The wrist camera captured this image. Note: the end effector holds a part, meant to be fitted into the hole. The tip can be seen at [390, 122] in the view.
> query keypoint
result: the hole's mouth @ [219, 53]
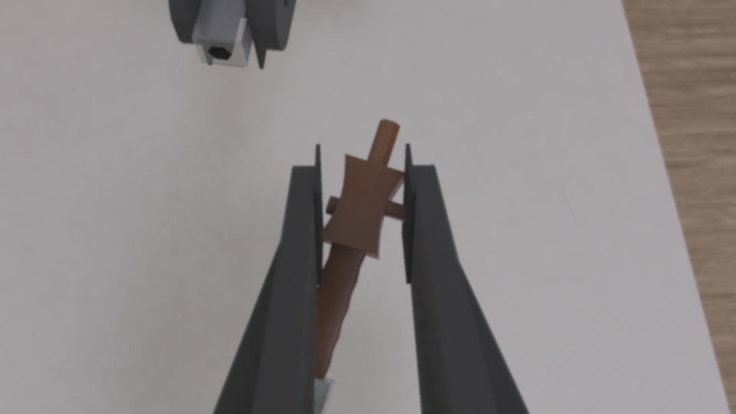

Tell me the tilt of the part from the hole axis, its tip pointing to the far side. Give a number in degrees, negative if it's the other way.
-16

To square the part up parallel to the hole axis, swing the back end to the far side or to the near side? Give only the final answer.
Near side

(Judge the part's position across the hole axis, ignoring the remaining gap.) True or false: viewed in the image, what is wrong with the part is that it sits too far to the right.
True

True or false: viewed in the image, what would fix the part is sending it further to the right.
False

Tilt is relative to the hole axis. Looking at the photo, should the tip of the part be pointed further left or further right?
It should be pointed further left.

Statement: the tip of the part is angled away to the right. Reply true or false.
true

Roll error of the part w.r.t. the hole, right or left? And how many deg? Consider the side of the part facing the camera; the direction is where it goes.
0°

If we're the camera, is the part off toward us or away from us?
away from us

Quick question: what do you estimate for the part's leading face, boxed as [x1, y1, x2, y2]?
[380, 118, 399, 126]

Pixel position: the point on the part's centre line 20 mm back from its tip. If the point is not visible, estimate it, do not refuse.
[356, 225]

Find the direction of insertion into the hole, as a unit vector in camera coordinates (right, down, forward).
[0.13, -0.91, 0.39]

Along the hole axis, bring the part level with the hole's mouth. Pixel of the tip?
[392, 109]
